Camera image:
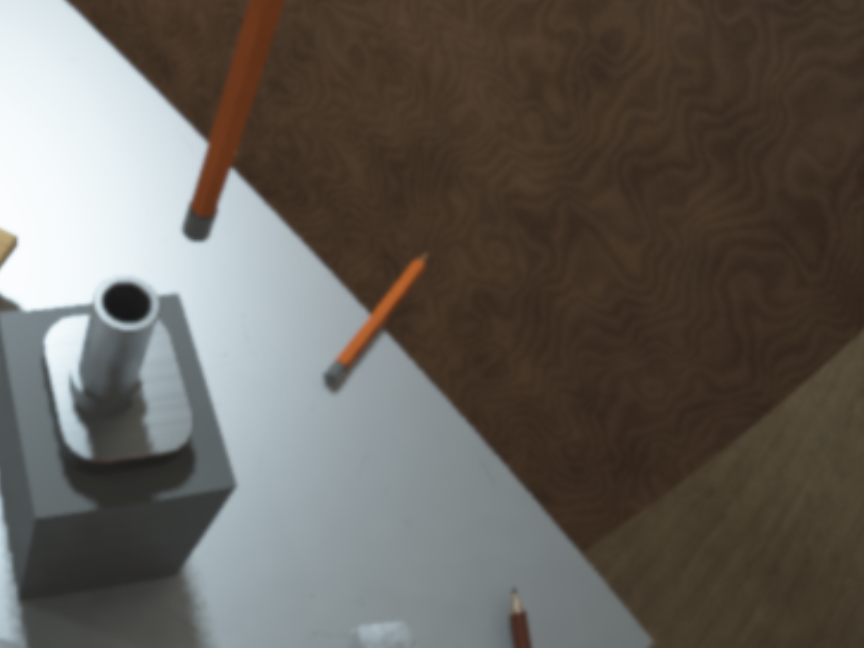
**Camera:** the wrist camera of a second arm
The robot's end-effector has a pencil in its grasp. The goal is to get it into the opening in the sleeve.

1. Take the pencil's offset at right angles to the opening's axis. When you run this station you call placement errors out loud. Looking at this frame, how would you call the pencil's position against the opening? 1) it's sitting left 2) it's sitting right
2
